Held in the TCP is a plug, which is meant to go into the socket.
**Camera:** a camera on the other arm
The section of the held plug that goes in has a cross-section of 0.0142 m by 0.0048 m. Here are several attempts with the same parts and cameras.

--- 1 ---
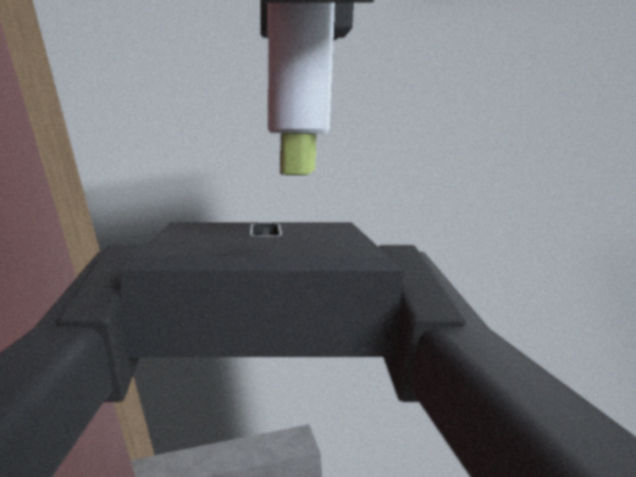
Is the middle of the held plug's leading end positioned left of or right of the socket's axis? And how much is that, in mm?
5.9 mm right

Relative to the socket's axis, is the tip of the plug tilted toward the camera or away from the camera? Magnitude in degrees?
0 deg

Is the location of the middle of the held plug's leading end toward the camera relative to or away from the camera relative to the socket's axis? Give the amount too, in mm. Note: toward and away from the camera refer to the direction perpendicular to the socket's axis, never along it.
11.4 mm toward

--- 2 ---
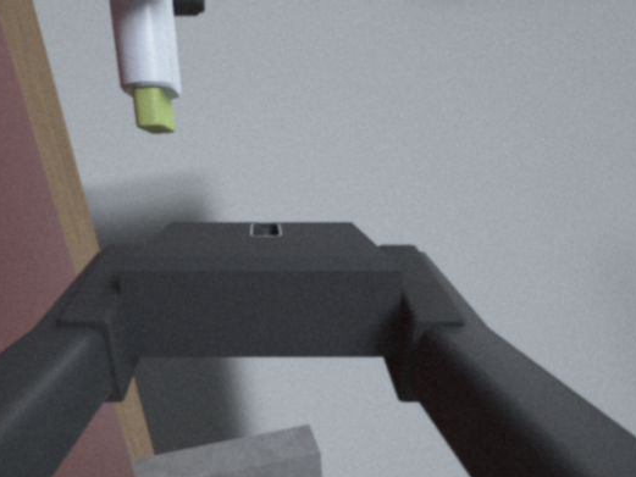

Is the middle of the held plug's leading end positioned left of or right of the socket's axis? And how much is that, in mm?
20.5 mm left

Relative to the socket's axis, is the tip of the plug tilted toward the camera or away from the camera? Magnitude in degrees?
5 deg toward

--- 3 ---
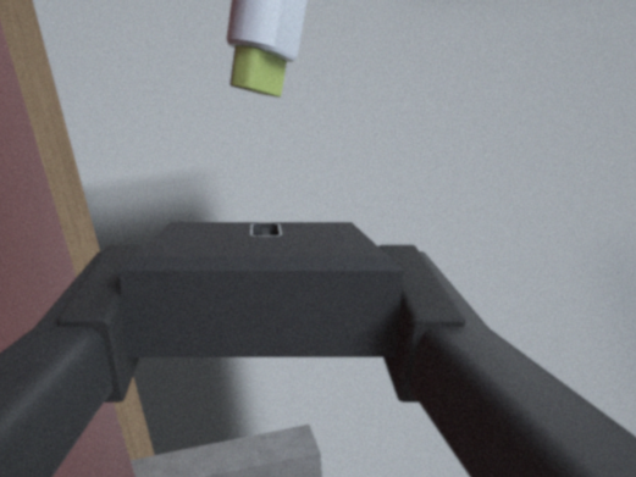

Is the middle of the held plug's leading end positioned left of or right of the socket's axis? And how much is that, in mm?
1.8 mm left

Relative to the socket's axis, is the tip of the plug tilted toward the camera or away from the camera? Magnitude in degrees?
3 deg away

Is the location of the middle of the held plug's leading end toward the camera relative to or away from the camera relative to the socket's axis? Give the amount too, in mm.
2.5 mm toward

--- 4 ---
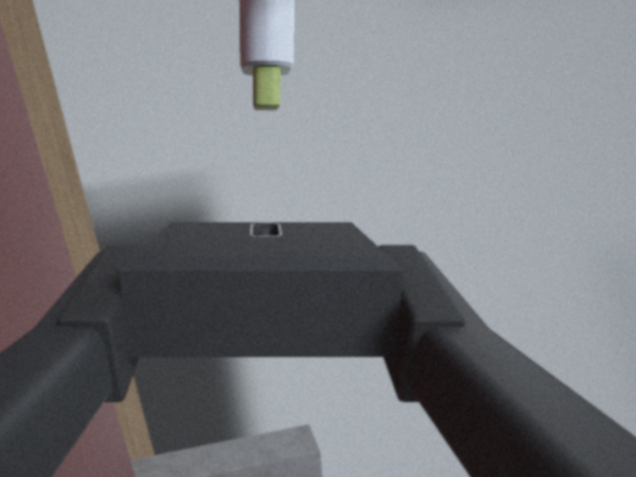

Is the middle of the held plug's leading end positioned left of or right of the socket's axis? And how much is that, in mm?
0.0 mm

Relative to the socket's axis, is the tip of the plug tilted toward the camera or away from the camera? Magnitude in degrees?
0 deg

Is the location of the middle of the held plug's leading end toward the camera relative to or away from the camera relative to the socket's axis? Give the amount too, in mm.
0.0 mm

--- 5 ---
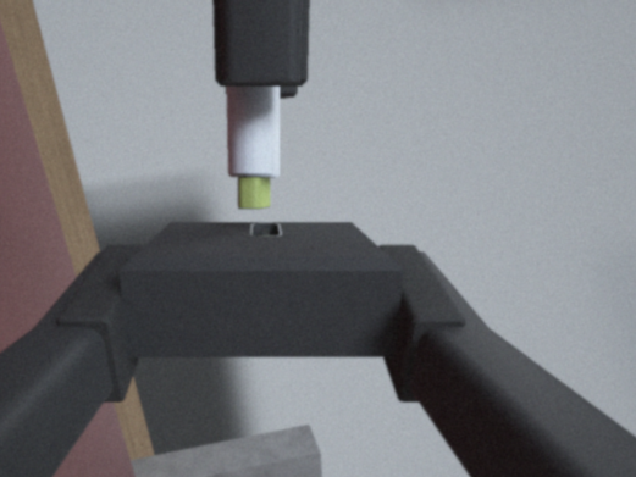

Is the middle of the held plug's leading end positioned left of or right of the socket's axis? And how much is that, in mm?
2.3 mm left

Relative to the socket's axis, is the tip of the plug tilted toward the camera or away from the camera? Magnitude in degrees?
5 deg toward

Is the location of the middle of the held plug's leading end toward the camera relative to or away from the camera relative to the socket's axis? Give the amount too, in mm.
7.5 mm away

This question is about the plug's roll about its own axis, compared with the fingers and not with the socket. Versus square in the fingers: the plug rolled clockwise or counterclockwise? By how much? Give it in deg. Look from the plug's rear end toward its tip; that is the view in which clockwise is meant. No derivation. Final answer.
11 deg clockwise

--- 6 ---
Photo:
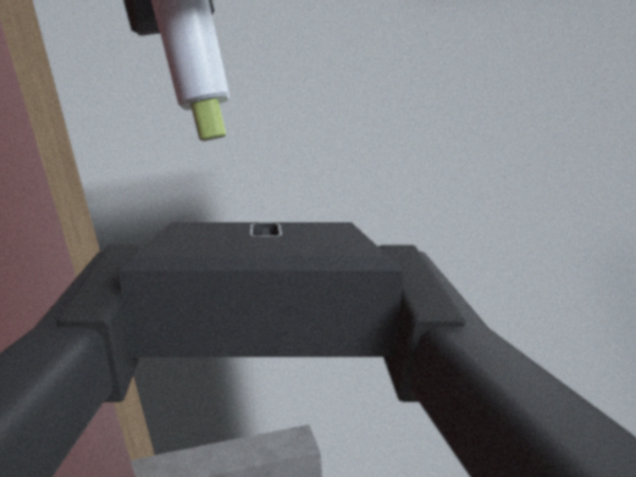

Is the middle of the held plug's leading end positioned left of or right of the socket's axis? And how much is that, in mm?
10.0 mm left

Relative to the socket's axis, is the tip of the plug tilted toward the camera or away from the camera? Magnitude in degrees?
1 deg toward

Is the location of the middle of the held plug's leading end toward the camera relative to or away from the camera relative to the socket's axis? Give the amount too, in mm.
0.8 mm away

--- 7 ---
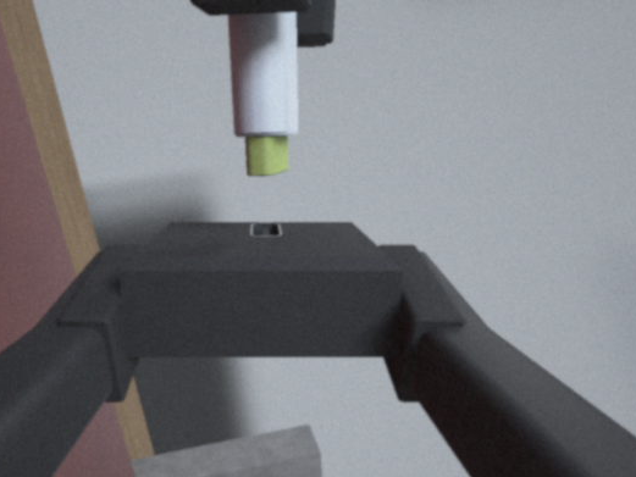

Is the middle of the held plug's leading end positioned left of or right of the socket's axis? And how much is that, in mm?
0.5 mm right

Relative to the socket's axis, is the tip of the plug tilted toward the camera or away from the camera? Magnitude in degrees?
0 deg

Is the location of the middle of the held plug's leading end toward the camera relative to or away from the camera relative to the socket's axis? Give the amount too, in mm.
6.6 mm toward

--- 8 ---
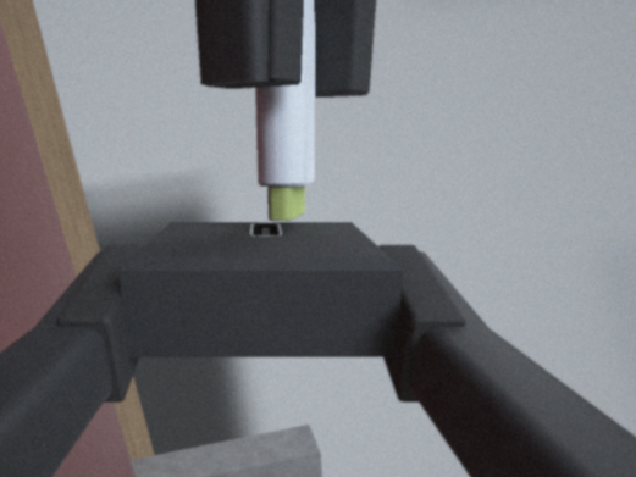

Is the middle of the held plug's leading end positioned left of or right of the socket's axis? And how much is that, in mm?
4.3 mm right

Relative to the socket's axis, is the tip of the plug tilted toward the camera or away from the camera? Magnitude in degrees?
2 deg toward

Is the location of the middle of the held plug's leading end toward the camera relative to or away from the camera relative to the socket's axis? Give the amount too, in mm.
1.4 mm away

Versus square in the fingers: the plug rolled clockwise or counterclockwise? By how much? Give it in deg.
22 deg counterclockwise
